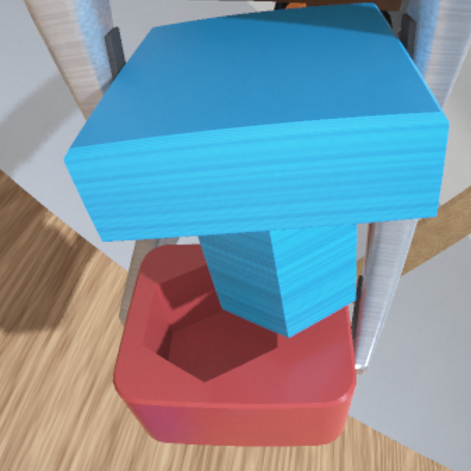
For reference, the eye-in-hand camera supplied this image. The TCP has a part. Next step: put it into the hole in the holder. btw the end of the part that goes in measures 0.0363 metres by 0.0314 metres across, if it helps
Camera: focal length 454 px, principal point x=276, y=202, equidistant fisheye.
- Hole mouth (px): x=211, y=315
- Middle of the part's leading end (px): x=287, y=275
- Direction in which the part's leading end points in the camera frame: [0.11, 0.75, 0.65]
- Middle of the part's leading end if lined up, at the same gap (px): x=207, y=298
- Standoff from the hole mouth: 7.3 mm
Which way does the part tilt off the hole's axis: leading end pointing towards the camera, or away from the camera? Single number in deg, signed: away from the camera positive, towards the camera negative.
-1
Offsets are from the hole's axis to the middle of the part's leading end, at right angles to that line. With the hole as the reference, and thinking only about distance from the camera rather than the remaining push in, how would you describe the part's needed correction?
Closer to the camera
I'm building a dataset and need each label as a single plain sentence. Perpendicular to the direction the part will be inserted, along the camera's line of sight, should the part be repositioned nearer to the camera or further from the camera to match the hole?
It should be repositioned nearer to the camera.
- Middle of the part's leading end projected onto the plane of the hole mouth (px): x=288, y=293
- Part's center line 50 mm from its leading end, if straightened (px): x=283, y=89
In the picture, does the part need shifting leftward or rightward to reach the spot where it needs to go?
It needs shifting leftward.
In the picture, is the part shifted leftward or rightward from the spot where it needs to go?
It's shifted rightward.
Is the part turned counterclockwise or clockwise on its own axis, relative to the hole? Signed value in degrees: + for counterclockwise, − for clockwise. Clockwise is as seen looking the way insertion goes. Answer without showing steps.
0
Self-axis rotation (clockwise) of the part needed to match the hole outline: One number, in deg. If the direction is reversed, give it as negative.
0
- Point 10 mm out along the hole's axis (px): x=205, y=290
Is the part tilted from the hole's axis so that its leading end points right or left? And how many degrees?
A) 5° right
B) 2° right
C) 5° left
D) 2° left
A
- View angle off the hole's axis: 36°
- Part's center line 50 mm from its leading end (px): x=260, y=91
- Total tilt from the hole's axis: 5°
